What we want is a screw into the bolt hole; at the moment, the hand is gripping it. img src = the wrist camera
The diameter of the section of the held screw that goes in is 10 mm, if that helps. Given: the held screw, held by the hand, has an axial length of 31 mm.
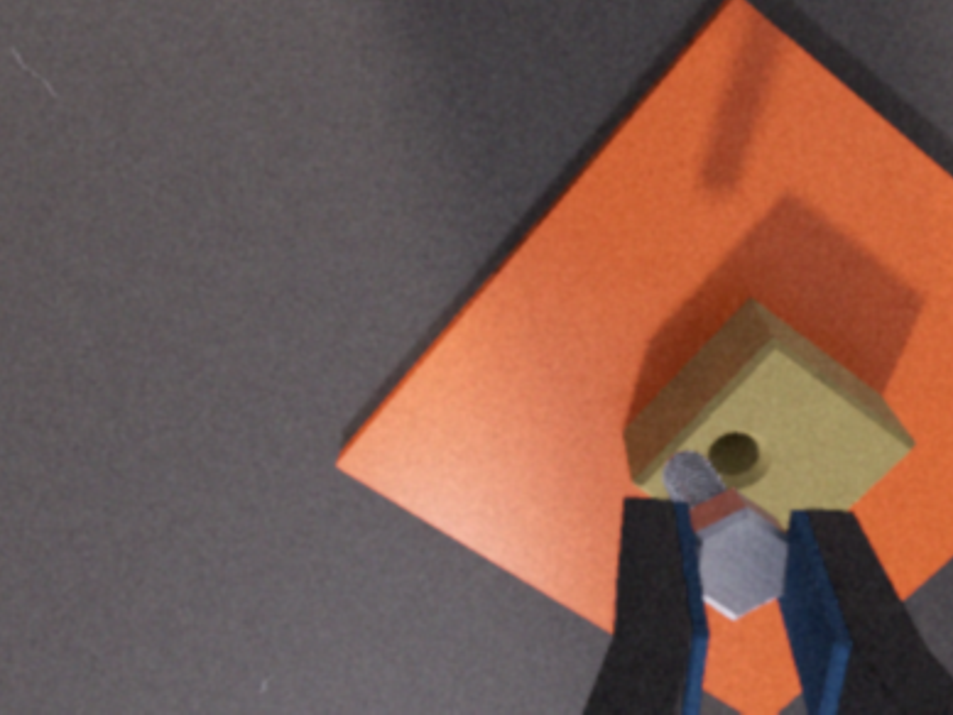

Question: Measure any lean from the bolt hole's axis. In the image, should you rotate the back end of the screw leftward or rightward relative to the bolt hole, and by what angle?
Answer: Leftward, 9°
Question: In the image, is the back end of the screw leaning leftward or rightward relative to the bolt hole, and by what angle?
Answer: Rightward, 9°
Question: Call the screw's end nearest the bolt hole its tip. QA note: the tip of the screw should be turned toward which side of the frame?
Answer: Right
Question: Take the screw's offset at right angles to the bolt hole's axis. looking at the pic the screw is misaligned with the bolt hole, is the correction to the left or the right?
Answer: to the right
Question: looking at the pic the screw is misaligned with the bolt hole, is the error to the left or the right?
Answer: to the left
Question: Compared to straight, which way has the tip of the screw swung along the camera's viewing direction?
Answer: Away from the camera
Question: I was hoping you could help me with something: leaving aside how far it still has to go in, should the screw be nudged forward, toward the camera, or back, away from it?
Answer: back
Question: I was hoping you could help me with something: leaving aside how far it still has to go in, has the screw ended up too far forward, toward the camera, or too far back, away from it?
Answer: forward
